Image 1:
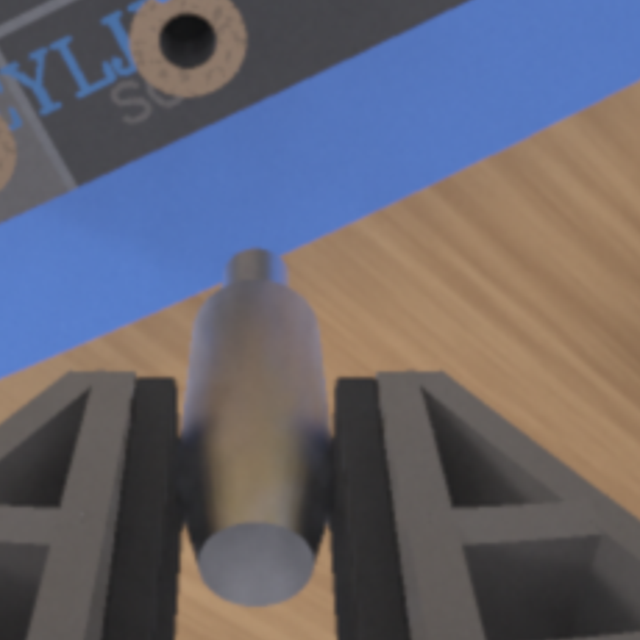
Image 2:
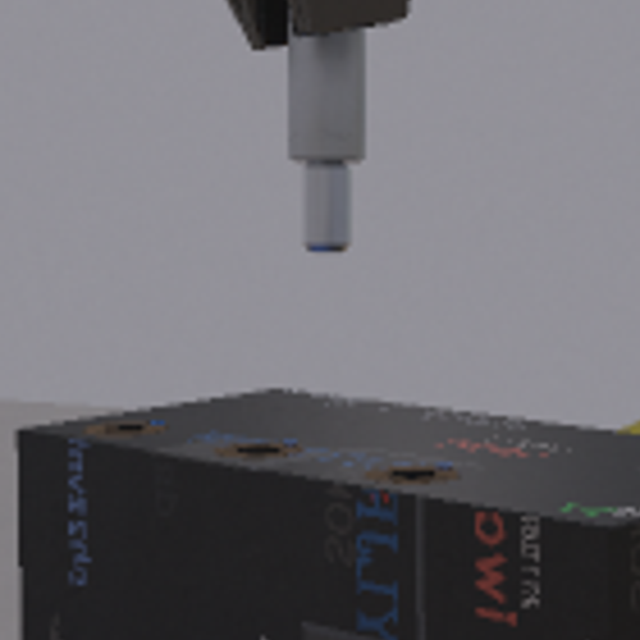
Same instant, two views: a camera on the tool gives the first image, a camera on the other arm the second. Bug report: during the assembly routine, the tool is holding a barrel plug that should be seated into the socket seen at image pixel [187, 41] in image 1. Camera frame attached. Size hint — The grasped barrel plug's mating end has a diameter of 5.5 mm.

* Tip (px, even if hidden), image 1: x=256, y=274
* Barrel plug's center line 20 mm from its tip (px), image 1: x=256, y=397
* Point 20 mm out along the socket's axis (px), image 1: x=192, y=103
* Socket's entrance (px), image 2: x=412, y=474
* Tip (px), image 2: x=326, y=252
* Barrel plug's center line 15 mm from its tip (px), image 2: x=326, y=126
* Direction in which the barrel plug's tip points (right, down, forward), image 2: [0.00, 1.00, -0.08]
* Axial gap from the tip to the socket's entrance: 28.2 mm
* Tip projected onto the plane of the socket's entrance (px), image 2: x=330, y=489
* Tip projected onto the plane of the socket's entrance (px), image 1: x=235, y=151
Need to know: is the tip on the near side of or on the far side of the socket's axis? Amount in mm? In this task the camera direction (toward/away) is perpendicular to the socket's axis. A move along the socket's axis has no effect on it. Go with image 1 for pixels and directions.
12.9 mm to the far side
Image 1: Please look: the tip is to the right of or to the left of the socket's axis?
Right
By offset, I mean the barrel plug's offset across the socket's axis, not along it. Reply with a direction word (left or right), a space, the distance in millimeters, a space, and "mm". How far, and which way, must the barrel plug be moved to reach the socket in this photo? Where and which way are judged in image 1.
left 3.4 mm
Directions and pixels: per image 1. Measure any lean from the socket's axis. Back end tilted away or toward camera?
toward
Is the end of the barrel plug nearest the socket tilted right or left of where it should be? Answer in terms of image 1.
right
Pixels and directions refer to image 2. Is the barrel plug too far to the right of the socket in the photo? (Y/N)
N
